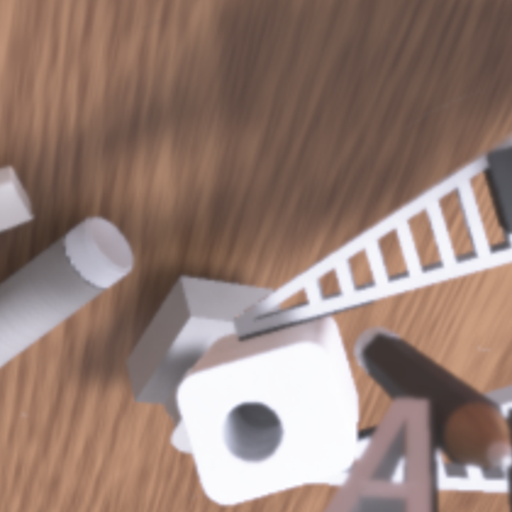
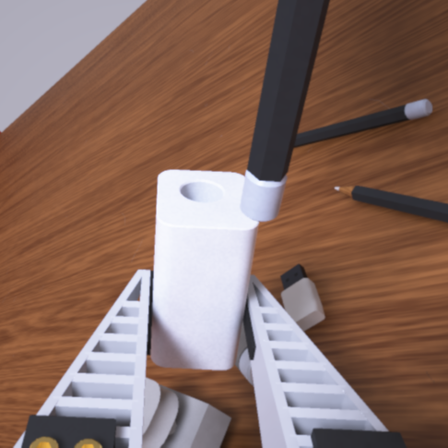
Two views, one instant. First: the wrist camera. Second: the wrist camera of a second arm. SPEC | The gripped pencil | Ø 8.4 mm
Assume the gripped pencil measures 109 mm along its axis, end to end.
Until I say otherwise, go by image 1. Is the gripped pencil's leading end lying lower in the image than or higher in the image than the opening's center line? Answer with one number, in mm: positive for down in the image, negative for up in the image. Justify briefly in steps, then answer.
Leading end at (377, 349), opening at (251, 431)
Gap along the axis ≈ 11.0 mm
Pushed straight in, it lands at (377, 341)
Its miss has a component of 91.0 px up in the image
Scale that way ≈ 5.29 px/mm
Offset = 91.0 / 5.29 = 17.2 mm
So: -17.2
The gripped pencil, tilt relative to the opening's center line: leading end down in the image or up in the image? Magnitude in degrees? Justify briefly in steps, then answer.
Leading end at (377, 349)
50 mm back along its center line: (419, 385)
If it were straight, that would be at (378, 402)
The difference has a component of 15.9 px up in the image
At about 6.92 px/mm, that's 15.9 / 6.92 = 2.3 mm
Its back end leans asin(2.3 / 50) = 3° that way, so its leading end points down in the image
So: 3° down
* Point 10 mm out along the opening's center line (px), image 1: (246, 443)
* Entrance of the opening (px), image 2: (202, 190)
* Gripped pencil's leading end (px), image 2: (258, 212)
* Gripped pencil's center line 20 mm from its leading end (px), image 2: (275, 132)
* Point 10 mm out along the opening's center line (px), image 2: (205, 157)
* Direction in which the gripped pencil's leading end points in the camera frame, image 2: [-0.04, 0.79, 0.62]
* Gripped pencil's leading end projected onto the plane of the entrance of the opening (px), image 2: (251, 252)
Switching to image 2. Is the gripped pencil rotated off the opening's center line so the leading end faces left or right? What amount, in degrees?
2° left
